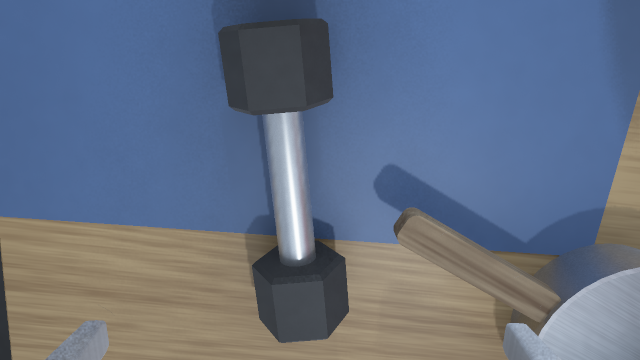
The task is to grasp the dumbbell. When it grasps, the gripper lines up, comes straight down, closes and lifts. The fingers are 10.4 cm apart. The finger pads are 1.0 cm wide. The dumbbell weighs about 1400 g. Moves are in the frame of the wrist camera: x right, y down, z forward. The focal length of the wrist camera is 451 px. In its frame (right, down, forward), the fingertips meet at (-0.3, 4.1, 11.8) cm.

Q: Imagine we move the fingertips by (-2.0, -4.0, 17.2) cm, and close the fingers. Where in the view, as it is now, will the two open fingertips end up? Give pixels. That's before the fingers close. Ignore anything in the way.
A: (202, 180) and (363, 182)

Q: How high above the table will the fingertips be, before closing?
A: 1.9 cm

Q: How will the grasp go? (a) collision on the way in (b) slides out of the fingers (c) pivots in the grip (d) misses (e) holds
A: e

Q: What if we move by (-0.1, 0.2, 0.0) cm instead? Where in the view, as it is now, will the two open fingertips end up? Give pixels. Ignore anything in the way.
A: (104, 340) and (501, 342)

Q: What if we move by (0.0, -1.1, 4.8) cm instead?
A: (169, 259) and (452, 262)

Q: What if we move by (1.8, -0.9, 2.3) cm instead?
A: (200, 280) and (531, 283)

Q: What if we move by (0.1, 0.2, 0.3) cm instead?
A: (115, 338) and (502, 340)
